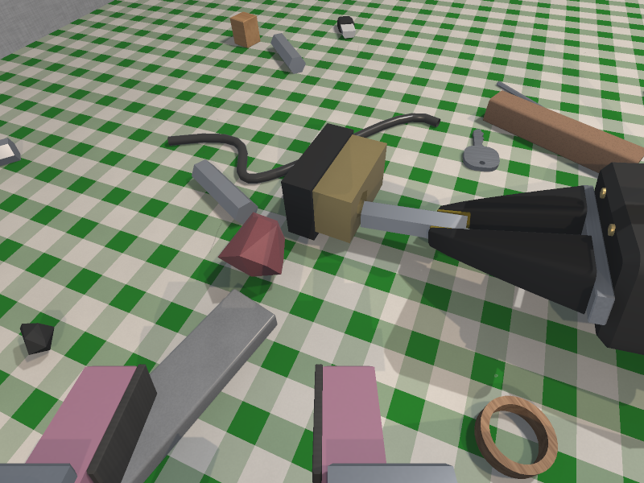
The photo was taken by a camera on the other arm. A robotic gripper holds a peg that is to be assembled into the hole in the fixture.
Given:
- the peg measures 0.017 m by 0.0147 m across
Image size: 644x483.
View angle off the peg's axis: 79°

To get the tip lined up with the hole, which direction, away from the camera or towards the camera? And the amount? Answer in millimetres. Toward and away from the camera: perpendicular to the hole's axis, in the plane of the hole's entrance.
Unclear from this view: somewhere between 9.0 mm towards and 1.0 mm away. I'd look again from closer, or from another side.
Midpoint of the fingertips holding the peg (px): (433, 225)

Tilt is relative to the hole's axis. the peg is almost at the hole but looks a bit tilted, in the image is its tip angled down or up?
its tip is angled down.

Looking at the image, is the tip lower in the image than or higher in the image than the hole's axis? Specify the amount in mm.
Lower, 5.1 mm

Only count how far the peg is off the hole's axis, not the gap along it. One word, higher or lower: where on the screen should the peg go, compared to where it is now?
higher
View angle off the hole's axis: 77°

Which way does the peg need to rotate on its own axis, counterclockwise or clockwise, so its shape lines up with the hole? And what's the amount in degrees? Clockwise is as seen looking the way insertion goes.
Counterclockwise, 14°
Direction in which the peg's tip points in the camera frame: [-0.95, -0.17, 0.26]
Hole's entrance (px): (362, 203)
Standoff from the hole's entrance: 2.6 mm

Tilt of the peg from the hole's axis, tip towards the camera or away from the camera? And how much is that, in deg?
Towards, 2°
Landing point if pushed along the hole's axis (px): (359, 212)
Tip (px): (363, 213)
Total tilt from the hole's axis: 9°
